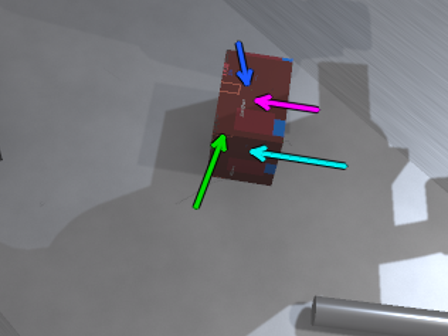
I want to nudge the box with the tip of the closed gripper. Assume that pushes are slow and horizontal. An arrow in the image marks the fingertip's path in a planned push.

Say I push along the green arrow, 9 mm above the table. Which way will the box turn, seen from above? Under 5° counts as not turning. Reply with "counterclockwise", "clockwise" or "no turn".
clockwise
